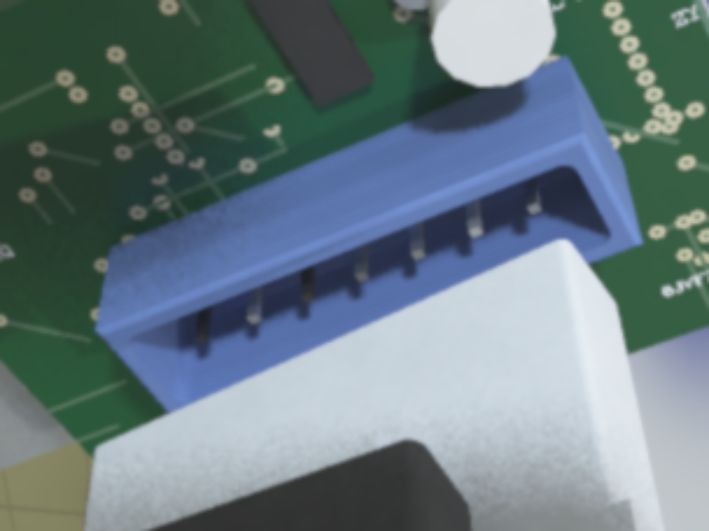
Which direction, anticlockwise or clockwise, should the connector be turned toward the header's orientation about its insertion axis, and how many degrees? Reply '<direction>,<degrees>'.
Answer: clockwise,5
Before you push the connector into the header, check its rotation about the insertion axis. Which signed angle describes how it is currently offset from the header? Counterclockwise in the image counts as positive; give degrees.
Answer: +5°
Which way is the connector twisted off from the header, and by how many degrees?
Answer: Counterclockwise, 5°
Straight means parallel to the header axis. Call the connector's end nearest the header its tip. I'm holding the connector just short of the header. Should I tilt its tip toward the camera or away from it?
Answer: Away from the camera.
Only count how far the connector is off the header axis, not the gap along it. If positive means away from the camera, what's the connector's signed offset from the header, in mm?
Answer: -4.0 mm
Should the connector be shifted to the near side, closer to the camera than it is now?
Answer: No
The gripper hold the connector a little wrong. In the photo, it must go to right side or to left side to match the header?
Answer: Right side
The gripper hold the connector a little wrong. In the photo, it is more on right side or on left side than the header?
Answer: Left side
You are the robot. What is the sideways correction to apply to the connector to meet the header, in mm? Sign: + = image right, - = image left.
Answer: +1.2 mm
